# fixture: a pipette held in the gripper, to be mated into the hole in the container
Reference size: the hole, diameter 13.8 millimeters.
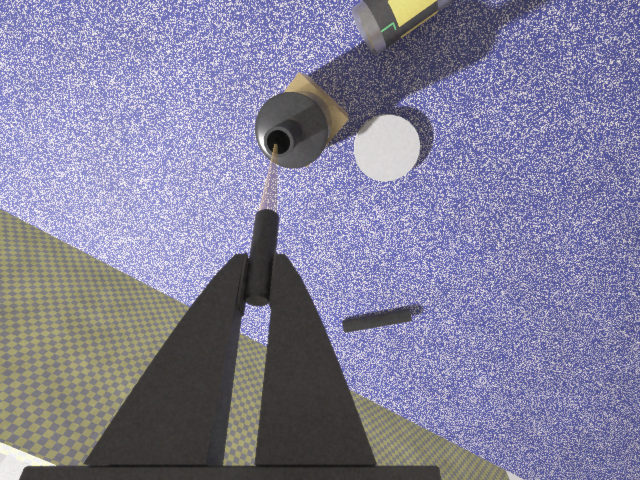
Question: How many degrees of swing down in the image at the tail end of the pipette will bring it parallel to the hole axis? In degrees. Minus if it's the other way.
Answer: -29.4
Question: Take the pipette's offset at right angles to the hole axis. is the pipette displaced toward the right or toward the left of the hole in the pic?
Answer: toward the right
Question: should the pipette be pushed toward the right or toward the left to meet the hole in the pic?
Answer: toward the left
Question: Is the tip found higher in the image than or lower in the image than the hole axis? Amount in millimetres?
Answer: 3.0 mm higher
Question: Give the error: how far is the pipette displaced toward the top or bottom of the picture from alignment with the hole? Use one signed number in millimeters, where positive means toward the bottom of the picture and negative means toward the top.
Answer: -3.0 mm
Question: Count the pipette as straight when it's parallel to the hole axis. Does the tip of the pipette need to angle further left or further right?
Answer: Further right
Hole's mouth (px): x=278, y=142
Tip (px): x=276, y=145
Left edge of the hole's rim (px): x=266, y=142
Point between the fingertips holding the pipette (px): x=262, y=258
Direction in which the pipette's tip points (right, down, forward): [0.00, -0.80, 0.60]
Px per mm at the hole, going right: 1.7
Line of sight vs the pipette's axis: 38.3 degrees
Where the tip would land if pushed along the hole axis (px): x=286, y=137
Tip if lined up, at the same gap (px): x=267, y=151
